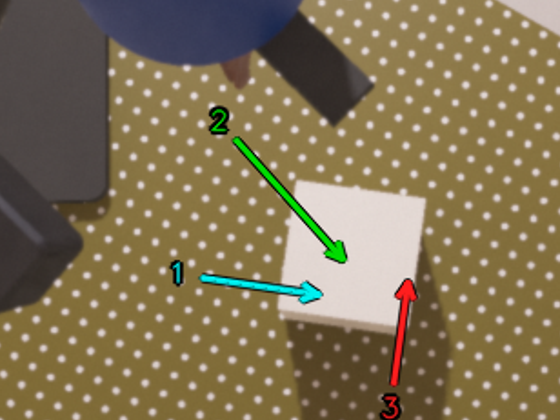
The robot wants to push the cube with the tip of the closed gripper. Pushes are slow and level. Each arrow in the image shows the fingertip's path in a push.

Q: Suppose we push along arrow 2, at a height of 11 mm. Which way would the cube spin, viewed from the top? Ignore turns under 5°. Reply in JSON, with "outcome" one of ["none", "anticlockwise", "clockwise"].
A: {"outcome": "clockwise"}
